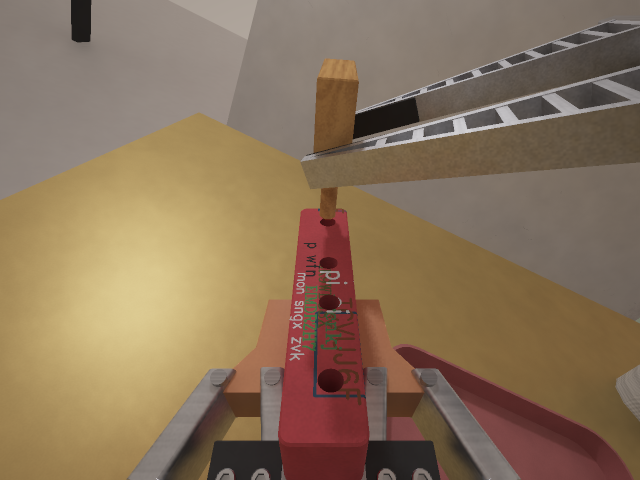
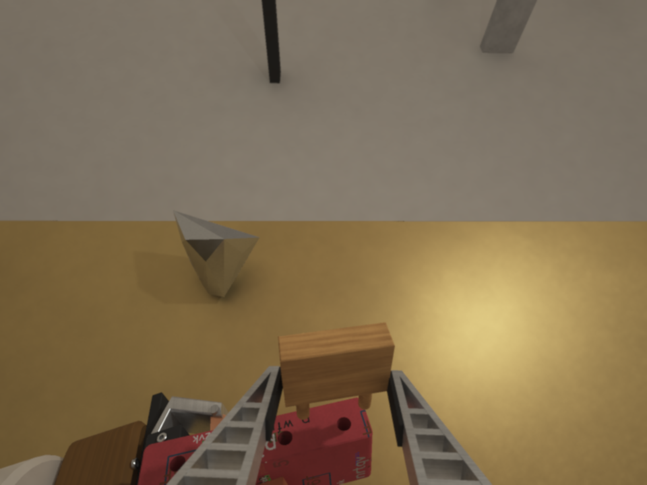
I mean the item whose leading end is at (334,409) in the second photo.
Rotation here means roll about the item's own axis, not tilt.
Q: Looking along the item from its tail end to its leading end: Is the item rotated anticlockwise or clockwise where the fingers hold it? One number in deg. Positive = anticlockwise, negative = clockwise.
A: 12
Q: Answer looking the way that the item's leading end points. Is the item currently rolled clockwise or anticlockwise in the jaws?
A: Anticlockwise
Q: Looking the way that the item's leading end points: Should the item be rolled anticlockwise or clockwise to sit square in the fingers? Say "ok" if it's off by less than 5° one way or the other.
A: Clockwise
